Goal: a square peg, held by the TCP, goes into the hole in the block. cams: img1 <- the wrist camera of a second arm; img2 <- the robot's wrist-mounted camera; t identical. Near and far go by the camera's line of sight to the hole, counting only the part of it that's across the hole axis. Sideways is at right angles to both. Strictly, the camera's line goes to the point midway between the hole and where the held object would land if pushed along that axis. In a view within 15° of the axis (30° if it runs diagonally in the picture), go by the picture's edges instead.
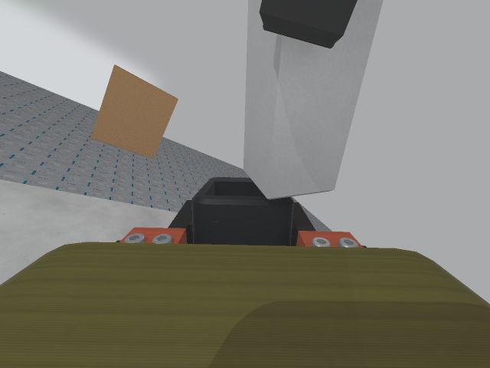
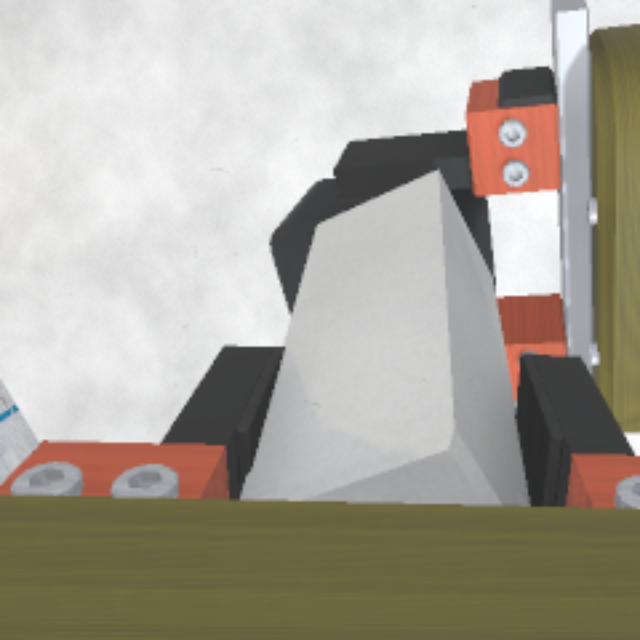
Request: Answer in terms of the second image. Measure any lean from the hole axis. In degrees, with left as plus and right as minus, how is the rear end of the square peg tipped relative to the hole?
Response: -11°
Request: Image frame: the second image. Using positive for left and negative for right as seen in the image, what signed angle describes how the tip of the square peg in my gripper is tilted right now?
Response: 11°
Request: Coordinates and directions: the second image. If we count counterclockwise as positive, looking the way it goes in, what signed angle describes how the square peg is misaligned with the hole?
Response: 18°
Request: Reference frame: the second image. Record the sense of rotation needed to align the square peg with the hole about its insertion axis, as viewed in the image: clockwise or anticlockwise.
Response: clockwise
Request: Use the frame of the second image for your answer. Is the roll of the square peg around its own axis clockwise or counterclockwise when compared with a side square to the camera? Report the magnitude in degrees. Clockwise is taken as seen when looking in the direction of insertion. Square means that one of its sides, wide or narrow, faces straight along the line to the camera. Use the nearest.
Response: 28° counterclockwise
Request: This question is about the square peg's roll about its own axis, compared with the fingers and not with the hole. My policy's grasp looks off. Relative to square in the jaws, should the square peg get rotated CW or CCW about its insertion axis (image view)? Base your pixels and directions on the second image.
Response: CW
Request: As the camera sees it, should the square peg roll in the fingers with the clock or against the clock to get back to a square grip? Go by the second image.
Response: with the clock
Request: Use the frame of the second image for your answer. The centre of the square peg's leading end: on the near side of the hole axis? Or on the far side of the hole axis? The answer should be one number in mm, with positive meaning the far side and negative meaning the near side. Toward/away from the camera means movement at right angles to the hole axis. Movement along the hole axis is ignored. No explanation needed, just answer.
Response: -18
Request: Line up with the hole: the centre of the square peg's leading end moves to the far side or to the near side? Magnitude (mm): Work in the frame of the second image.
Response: 18 mm to the far side
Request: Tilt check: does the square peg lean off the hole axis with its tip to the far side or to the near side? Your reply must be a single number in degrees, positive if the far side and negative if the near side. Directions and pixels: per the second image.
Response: 7
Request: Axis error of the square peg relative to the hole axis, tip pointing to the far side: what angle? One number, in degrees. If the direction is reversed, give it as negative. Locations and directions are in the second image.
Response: 7
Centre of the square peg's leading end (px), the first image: x=284, y=181
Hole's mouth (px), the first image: x=240, y=187
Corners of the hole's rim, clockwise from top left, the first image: x=214, y=181, x=266, y=182, x=274, y=196, x=204, y=195
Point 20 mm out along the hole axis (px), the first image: x=241, y=138
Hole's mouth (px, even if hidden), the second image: x=391, y=306
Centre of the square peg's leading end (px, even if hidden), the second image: x=407, y=248
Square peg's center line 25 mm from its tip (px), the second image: x=404, y=324
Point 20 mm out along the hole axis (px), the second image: x=363, y=367
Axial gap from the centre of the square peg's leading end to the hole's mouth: 5 mm
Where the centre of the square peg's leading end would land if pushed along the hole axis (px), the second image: x=412, y=236
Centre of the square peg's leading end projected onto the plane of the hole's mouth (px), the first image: x=283, y=193
